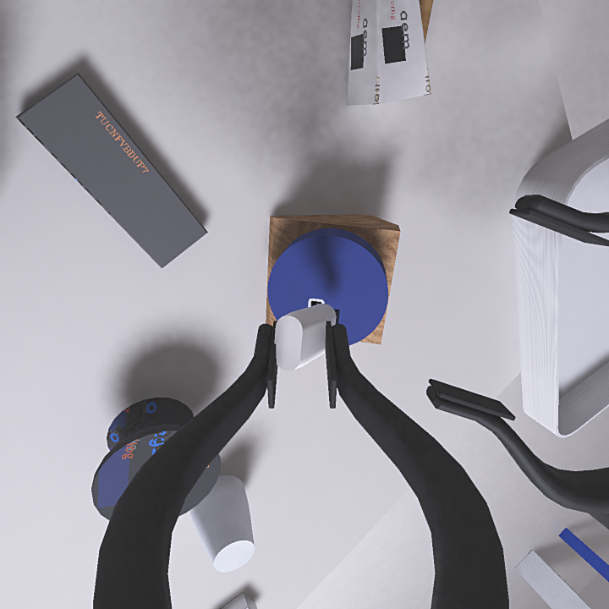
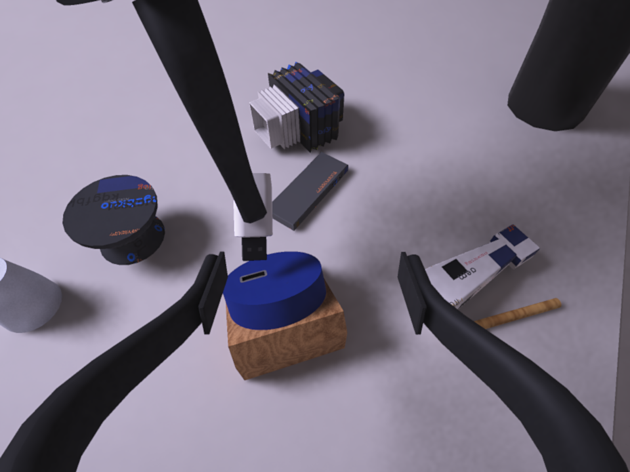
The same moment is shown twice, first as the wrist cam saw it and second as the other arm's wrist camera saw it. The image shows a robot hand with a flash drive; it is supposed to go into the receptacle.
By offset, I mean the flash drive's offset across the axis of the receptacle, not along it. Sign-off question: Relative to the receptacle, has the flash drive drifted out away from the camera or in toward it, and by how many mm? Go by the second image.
In toward the camera, 9 mm
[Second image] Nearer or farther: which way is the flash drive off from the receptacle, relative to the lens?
Nearer
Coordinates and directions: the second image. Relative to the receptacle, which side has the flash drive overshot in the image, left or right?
Right
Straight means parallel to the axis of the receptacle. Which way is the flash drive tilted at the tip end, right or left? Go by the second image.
Left
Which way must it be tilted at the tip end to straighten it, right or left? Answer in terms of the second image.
right
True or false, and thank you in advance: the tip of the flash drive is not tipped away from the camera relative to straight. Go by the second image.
True
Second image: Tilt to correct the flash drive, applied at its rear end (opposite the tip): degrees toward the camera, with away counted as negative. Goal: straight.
17°
